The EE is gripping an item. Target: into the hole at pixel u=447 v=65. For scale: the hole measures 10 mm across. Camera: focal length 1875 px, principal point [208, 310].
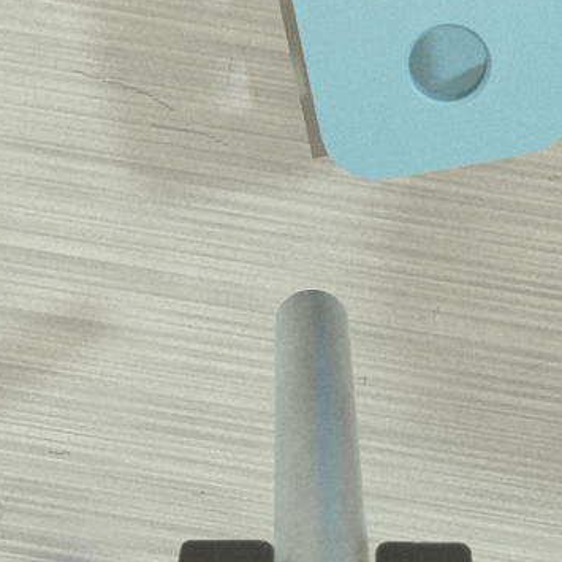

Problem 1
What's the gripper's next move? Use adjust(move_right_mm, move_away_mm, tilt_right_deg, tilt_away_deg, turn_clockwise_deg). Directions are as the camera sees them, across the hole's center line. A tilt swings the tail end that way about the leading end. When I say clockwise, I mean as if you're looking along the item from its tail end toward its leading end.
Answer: adjust(17.8, -32.8, -3, 1, 0)
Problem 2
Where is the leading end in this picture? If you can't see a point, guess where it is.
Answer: [311, 320]
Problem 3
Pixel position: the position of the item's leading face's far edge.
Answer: [312, 347]
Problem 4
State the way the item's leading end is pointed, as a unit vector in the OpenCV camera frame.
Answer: [0.03, -0.39, 0.92]
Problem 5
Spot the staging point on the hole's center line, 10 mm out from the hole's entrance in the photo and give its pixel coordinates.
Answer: [450, 89]
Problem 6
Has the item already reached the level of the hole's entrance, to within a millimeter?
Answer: no
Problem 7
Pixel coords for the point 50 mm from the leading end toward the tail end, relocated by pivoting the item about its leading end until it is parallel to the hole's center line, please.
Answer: [297, 511]
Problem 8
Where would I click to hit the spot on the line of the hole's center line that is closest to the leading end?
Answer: [449, 82]
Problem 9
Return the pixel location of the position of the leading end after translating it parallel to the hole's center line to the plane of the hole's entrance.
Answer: [313, 299]
